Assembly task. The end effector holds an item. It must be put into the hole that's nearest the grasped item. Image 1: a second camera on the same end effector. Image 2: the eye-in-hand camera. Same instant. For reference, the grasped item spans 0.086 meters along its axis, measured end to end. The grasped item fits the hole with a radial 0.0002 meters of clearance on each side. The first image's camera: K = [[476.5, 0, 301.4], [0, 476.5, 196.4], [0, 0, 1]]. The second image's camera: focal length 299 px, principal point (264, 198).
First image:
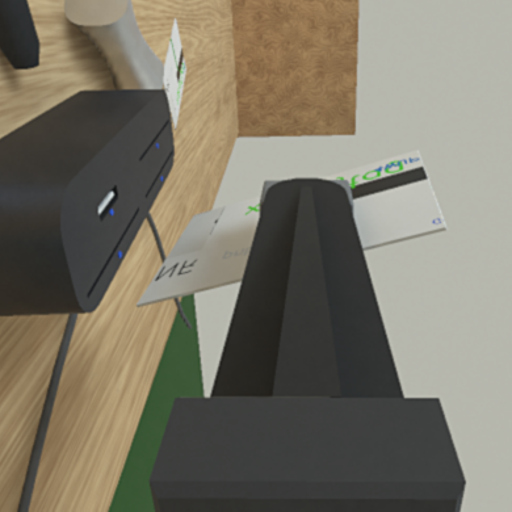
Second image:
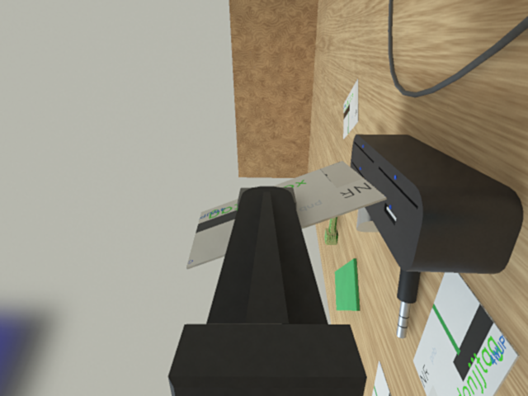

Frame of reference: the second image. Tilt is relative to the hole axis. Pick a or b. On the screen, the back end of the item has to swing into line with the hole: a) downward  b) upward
b
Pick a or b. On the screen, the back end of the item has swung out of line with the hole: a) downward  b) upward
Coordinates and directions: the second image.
a
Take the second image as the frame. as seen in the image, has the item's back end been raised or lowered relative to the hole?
it's been lowered.
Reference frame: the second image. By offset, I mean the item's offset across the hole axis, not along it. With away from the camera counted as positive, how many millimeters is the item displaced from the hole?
-1.6 mm
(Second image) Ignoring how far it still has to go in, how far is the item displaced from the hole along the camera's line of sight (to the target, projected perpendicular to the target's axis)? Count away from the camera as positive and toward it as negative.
-1.6 mm
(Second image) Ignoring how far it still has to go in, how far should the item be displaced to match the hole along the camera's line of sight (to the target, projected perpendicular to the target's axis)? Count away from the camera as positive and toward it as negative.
+1.6 mm
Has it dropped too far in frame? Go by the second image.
No
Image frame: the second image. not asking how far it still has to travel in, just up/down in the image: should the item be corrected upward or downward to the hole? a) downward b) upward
a
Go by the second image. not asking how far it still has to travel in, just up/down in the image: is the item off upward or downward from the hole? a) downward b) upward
b
